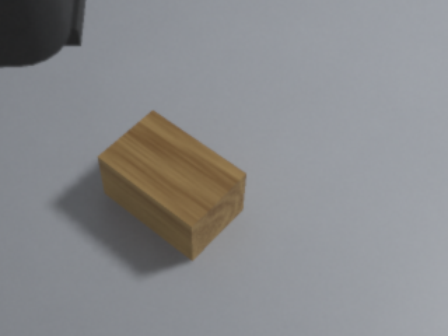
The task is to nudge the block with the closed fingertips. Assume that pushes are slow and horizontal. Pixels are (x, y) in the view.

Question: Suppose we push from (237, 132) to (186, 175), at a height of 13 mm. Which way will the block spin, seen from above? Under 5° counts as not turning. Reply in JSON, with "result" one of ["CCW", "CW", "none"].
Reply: {"result": "none"}
